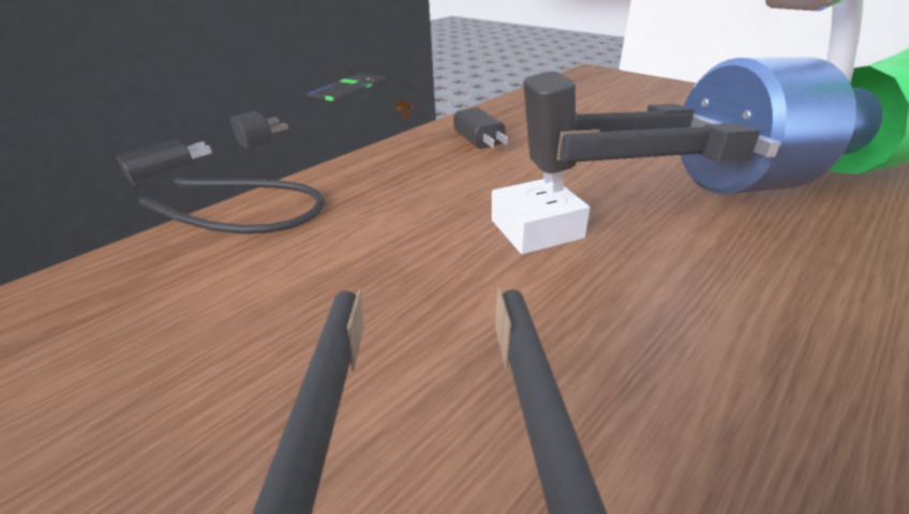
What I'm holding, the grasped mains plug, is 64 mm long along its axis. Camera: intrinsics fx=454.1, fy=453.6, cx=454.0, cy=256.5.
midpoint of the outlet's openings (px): [546, 197]
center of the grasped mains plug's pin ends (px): [553, 186]
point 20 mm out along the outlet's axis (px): [549, 167]
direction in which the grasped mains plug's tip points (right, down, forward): [0.18, 0.76, 0.62]
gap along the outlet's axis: 6.4 mm
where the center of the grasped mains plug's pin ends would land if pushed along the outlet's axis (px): [552, 196]
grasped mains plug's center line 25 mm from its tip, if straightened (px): [558, 148]

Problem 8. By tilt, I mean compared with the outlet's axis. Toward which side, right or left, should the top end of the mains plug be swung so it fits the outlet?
right

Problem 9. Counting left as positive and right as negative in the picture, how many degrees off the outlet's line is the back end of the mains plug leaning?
8°

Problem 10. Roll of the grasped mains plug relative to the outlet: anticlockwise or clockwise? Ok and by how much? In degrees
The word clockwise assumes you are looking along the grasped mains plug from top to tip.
6° clockwise

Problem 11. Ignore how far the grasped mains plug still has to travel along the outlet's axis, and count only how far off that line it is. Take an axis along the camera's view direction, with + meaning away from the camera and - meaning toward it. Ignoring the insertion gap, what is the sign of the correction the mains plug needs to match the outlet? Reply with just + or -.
-

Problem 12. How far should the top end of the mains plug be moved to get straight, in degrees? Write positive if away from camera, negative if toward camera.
+4°

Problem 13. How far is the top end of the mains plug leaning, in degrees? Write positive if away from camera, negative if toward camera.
-4°

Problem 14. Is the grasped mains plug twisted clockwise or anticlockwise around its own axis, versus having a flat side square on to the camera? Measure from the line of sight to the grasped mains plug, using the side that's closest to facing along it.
anticlockwise
